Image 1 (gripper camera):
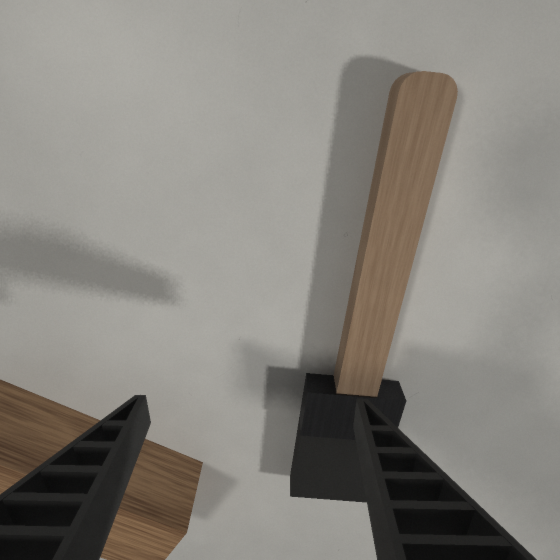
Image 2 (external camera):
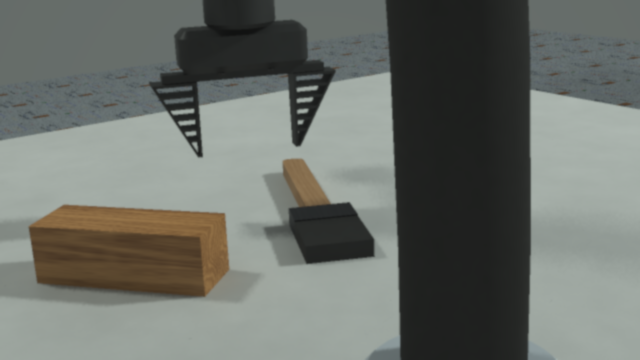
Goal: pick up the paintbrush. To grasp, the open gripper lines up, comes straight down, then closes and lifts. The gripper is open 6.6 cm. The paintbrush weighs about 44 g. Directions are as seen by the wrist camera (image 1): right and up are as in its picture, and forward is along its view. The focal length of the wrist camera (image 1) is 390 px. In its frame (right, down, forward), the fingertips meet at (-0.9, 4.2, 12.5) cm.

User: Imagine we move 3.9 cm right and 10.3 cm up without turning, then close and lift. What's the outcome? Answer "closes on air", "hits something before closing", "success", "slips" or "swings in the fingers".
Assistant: success

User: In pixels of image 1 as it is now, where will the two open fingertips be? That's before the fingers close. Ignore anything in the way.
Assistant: (271, 86) and (479, 87)

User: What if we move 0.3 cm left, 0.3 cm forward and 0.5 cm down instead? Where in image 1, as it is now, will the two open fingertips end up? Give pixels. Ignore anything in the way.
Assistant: (141, 420) and (342, 424)

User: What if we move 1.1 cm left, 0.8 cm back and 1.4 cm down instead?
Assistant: (101, 463) and (321, 468)
